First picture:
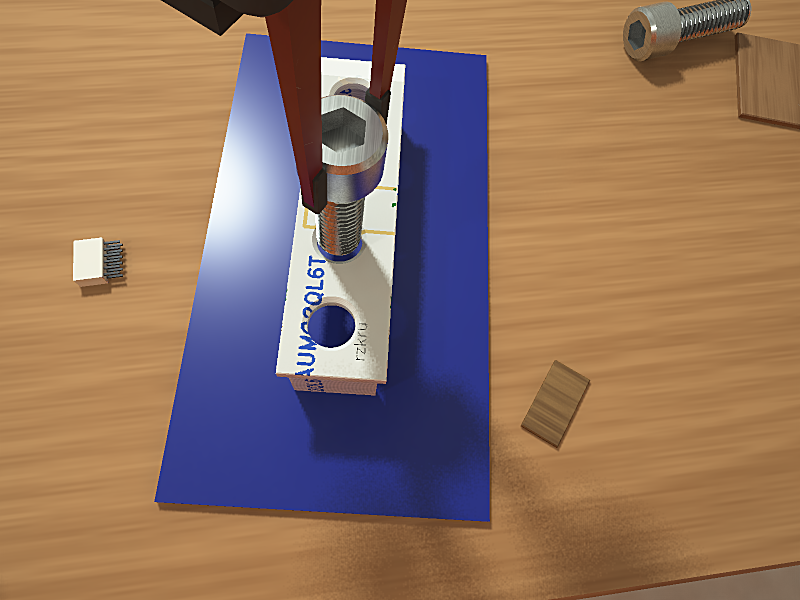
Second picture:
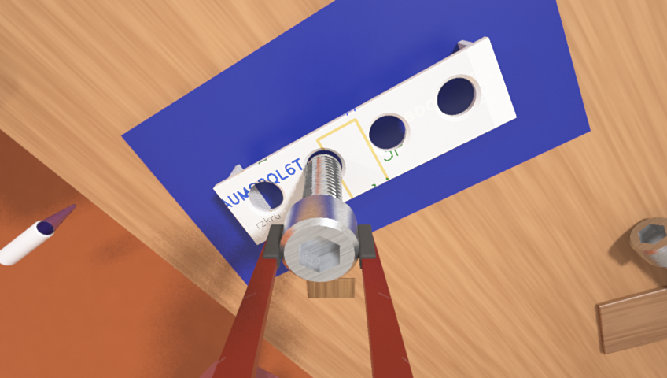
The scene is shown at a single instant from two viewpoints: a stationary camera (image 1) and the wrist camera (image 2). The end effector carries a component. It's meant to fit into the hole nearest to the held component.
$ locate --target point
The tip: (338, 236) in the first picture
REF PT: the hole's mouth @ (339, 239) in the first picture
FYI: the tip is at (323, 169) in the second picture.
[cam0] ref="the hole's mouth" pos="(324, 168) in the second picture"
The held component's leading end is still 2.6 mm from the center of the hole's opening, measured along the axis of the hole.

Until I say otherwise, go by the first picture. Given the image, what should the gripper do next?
It's lined up and straight, so slide it straight in.
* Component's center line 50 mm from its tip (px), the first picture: (340, 174)
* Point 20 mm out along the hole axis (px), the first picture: (338, 216)
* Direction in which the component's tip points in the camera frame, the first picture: [-0.10, 0.34, 0.93]
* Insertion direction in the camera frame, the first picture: [-0.06, 0.36, 0.93]
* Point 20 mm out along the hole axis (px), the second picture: (323, 183)
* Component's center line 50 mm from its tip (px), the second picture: (321, 218)
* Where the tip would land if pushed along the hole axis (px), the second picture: (324, 167)
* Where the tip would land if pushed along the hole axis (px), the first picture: (339, 239)
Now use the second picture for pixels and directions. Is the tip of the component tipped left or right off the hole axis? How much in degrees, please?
Left, 0.4°
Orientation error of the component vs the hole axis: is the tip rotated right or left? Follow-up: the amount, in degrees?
Left, 0.4°
